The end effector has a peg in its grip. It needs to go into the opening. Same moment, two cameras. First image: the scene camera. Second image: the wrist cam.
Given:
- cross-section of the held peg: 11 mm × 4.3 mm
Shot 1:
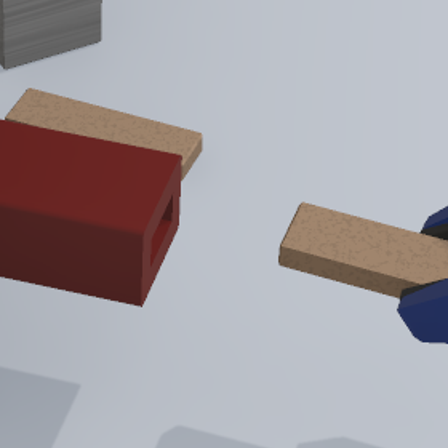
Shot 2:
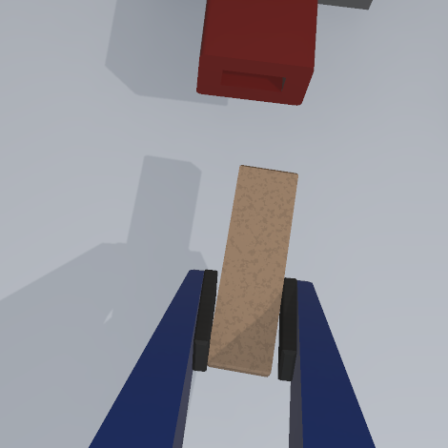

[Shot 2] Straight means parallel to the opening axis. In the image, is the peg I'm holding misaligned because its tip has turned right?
Yes
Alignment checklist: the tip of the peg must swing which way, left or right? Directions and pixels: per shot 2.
left
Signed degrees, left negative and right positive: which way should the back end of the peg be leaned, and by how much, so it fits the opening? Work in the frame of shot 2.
+4°
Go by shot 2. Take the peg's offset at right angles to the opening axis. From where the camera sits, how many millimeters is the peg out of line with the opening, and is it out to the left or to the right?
4.6 mm, to the right
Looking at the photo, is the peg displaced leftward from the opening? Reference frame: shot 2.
No
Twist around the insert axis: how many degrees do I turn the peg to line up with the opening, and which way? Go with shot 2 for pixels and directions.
4°, clockwise
